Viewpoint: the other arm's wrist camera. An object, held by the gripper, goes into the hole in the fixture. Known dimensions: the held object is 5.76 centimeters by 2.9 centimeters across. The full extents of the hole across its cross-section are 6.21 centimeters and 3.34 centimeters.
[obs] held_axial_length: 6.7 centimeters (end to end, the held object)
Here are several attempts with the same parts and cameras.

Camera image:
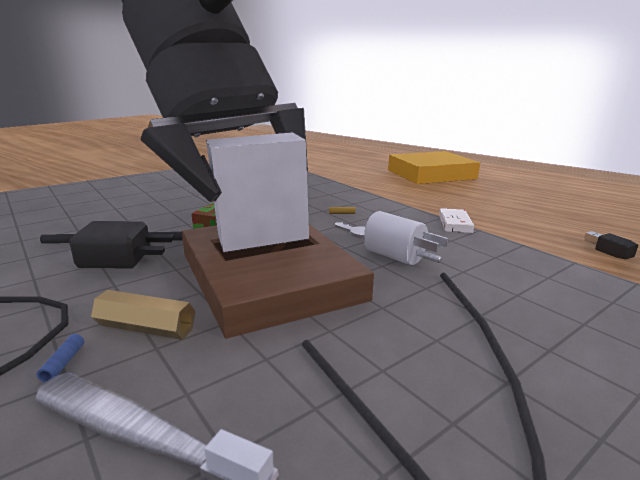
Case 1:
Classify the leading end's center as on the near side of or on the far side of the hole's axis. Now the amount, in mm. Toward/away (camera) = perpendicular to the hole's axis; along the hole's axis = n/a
Far side, 4.5 mm
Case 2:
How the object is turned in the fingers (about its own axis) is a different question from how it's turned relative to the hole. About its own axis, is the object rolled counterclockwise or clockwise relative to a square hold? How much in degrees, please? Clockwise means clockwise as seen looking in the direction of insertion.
Clockwise, 23 deg
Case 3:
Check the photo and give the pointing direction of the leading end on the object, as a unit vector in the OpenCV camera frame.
[0.02, 0.91, 0.40]
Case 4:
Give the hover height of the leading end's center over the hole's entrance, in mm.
1.7 mm

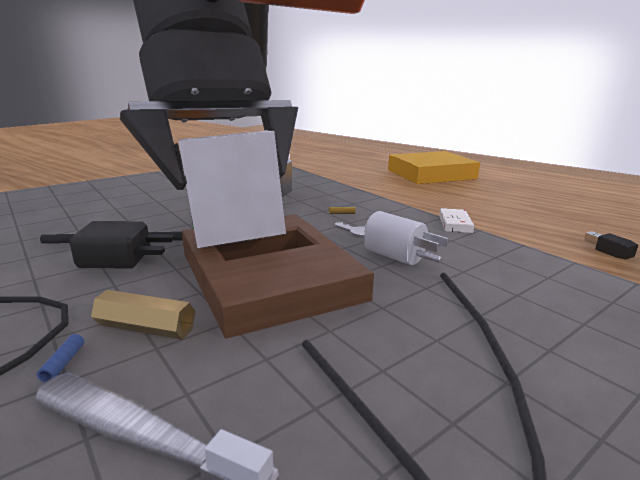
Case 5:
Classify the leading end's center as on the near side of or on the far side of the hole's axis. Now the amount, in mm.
Far side, 3.8 mm
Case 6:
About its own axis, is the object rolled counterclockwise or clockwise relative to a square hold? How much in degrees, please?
Clockwise, 14 deg
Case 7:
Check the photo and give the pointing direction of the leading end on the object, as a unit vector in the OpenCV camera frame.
[0.09, 0.96, 0.28]
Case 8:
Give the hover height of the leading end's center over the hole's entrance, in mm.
4.0 mm

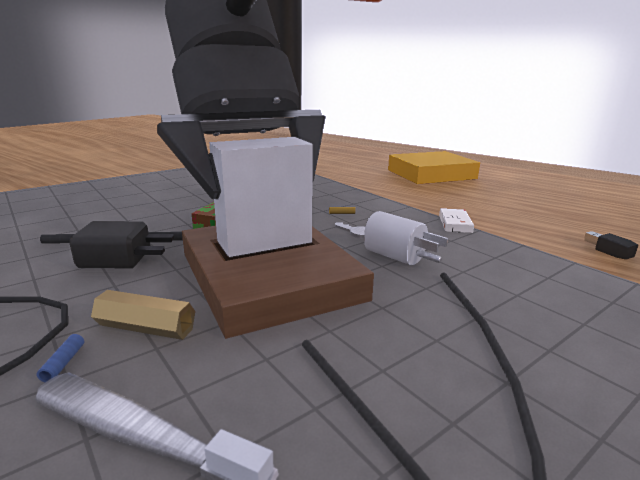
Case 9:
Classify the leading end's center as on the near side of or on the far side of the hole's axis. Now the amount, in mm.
0.0 mm
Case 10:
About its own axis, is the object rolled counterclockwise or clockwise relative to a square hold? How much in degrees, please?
0 deg
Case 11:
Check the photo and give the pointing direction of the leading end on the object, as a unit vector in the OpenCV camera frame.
[-0.02, 0.92, 0.39]
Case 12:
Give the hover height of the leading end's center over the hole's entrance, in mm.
0.2 mm
